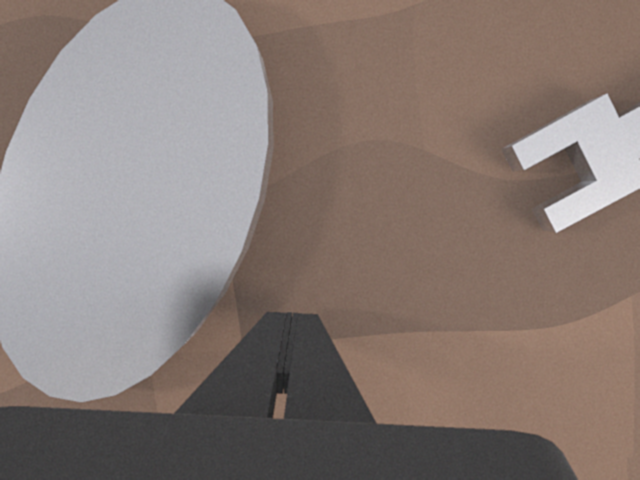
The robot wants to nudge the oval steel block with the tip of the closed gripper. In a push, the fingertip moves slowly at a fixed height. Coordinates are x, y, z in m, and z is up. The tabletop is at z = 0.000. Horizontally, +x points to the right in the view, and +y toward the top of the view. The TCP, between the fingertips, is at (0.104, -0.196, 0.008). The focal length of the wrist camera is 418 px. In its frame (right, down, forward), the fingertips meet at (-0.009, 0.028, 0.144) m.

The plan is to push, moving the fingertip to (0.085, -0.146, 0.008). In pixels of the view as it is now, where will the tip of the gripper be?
(234, 176)

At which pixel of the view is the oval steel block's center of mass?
(134, 202)

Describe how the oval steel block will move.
It slides, and turns counterclockwise by about 20° (seen from above).
